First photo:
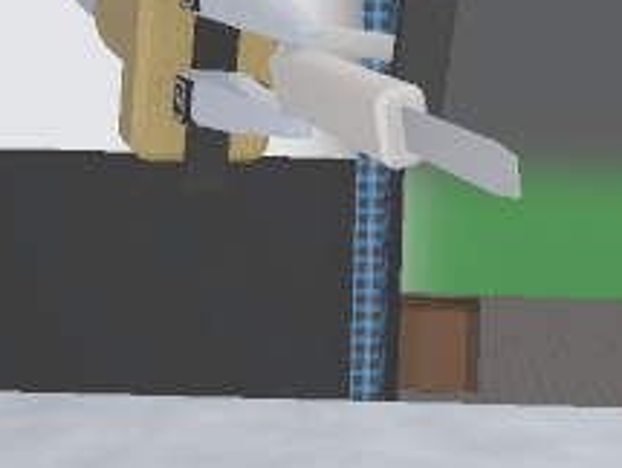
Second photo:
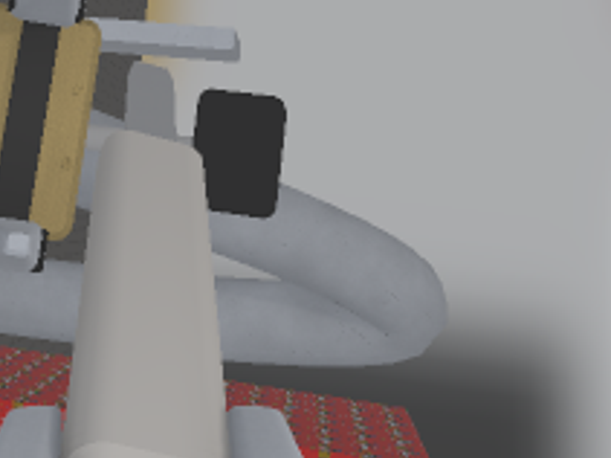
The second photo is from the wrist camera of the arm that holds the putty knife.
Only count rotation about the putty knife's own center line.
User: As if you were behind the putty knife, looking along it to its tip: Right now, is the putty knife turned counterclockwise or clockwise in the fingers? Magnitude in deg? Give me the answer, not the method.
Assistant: clockwise, 15.8°
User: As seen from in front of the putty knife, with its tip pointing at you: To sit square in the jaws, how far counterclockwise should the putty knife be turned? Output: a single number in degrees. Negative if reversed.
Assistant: -15.8
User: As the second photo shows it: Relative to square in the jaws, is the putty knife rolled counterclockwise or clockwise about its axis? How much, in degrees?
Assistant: clockwise, 15.8°
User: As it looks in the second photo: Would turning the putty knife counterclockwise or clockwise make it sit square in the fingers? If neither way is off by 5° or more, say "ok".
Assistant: counterclockwise
